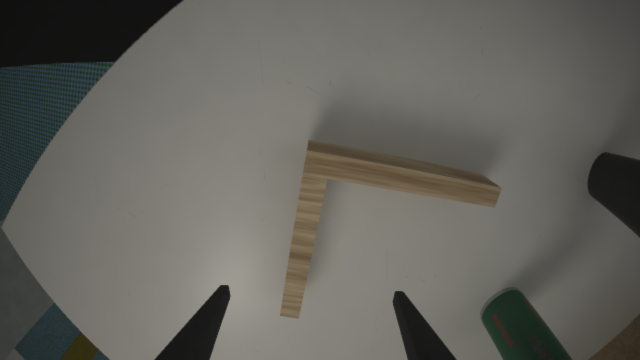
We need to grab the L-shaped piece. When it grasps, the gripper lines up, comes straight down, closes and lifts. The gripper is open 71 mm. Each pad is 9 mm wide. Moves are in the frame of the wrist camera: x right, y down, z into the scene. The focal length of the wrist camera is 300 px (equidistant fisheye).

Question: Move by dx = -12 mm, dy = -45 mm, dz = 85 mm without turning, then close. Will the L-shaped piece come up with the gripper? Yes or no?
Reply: Yes
